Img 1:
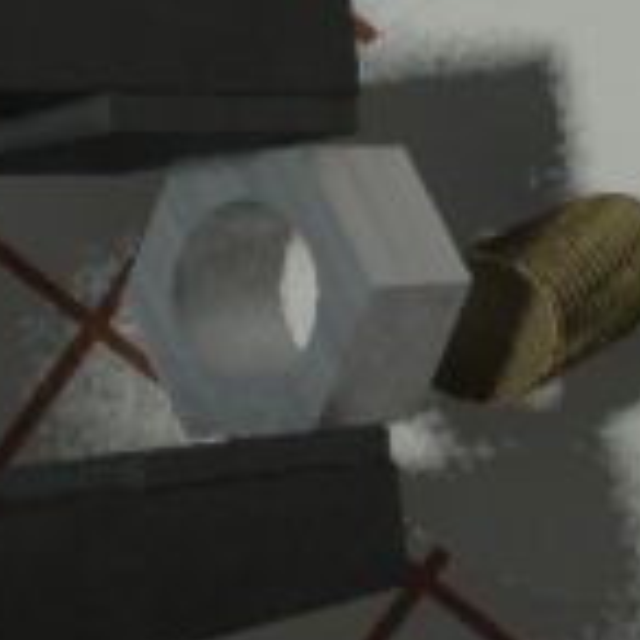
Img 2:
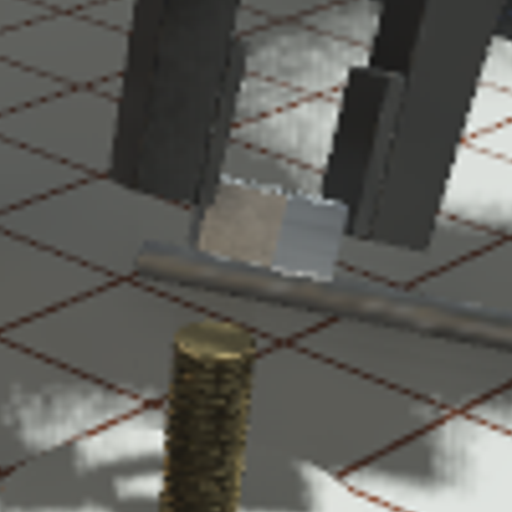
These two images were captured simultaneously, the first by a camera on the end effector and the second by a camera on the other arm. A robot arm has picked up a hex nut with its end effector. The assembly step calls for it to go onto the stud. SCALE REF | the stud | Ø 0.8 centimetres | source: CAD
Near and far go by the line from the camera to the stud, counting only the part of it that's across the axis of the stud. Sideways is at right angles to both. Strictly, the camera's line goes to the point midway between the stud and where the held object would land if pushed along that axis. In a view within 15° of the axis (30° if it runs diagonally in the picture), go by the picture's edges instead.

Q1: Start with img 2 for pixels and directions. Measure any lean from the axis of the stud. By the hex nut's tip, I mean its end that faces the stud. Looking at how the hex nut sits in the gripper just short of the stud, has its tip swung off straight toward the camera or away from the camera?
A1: Its tip has swung 18.6° toward the camera.

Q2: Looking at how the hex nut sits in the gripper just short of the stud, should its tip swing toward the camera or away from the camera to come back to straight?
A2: Its tip should swing 18.6° away from the camera.

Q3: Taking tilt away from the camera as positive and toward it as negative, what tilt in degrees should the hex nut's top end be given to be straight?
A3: -18.6°

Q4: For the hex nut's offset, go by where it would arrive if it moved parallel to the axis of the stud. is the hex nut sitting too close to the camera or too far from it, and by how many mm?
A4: too far from the camera, 3.6 mm

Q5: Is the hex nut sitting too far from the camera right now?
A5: Yes

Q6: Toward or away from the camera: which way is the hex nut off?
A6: Away from the camera

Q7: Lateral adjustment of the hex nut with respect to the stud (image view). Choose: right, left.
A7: Left

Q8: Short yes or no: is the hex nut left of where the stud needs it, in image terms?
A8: No

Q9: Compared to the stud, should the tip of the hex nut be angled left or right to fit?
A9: Right.
